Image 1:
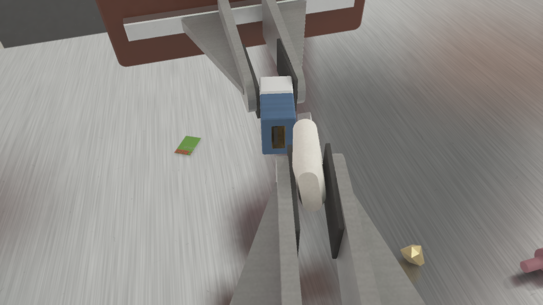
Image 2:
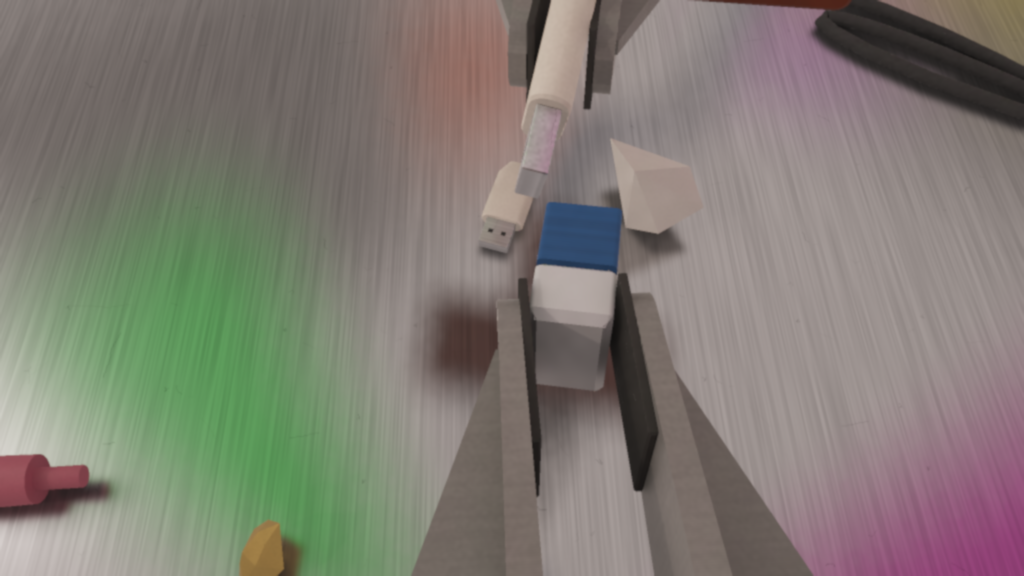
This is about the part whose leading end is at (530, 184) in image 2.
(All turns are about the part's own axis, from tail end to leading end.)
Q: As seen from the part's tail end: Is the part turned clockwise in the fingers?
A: No
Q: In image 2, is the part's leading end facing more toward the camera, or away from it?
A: Toward
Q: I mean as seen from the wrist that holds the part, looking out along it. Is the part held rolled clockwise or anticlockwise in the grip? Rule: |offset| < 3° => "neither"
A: Anticlockwise
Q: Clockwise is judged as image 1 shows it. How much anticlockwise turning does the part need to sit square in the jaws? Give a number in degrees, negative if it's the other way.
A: -10.0
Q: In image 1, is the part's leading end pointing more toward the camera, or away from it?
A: Away
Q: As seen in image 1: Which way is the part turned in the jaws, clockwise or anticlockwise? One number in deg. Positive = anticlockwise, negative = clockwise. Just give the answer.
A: 10.0
